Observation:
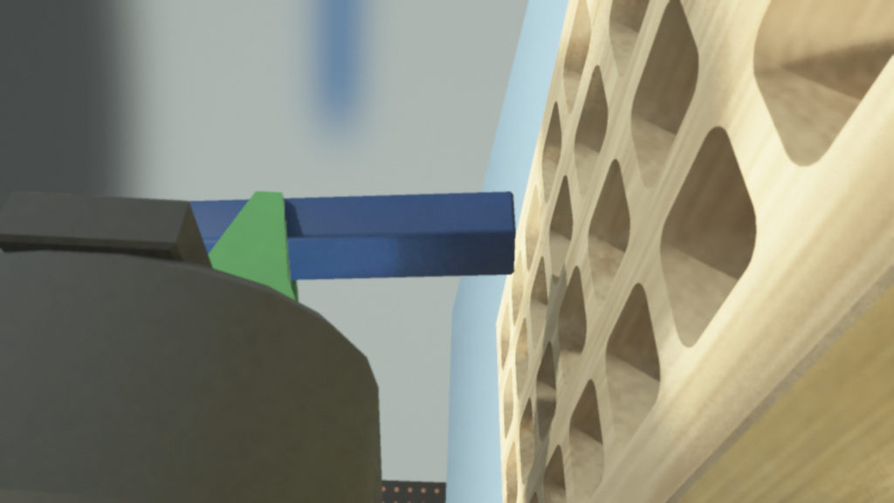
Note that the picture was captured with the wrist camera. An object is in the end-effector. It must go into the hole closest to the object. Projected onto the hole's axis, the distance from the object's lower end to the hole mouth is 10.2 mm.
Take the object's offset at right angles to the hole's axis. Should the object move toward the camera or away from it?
away

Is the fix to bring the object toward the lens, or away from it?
Away from the lens, 3.9 mm.

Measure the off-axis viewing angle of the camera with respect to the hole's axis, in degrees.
78°

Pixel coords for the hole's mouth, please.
(560, 231)

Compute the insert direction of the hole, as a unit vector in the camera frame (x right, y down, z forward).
[1.00, 0.05, 0.04]

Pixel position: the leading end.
(513, 233)

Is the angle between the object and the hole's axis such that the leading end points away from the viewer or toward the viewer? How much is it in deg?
Toward, 5°

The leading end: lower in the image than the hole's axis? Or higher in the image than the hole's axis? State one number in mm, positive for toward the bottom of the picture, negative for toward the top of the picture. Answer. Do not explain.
1.0

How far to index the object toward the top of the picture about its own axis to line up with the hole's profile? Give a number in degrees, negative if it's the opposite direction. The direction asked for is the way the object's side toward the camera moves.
1

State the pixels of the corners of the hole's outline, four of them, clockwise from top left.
(566, 166), (574, 230), (554, 293), (547, 231)

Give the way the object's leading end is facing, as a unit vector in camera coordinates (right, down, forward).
[1.00, -0.03, -0.05]

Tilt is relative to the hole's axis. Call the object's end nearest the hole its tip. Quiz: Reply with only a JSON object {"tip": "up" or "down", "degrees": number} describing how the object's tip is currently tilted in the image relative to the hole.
{"tip": "up", "degrees": 5}

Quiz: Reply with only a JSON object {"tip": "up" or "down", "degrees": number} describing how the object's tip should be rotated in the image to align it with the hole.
{"tip": "down", "degrees": 5}
